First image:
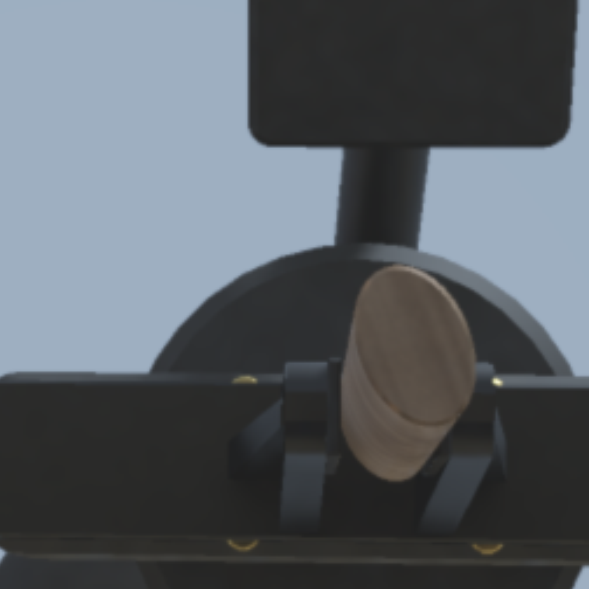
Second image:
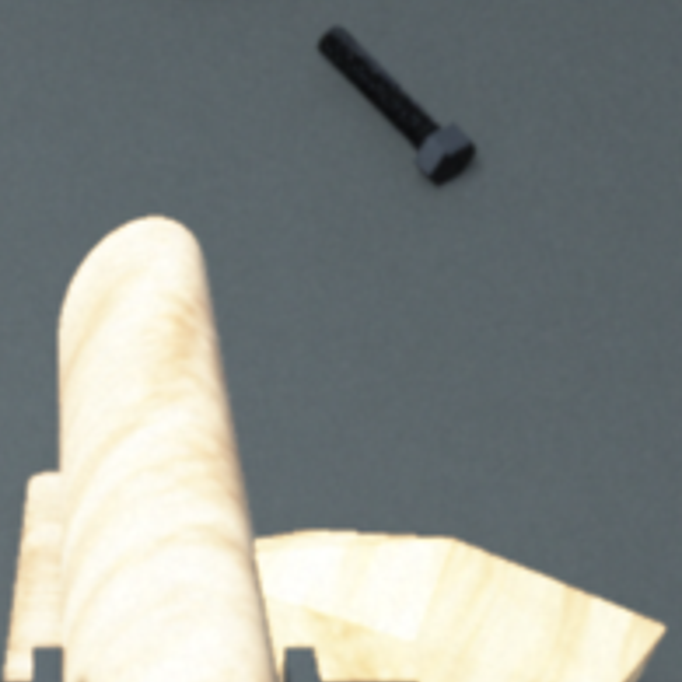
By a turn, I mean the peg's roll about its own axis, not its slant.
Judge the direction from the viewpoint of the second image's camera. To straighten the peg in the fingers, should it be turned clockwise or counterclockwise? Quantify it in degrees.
22 degrees counterclockwise
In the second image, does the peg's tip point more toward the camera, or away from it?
Away
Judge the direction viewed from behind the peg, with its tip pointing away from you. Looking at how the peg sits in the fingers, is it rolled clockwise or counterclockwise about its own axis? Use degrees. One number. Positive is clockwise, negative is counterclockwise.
22
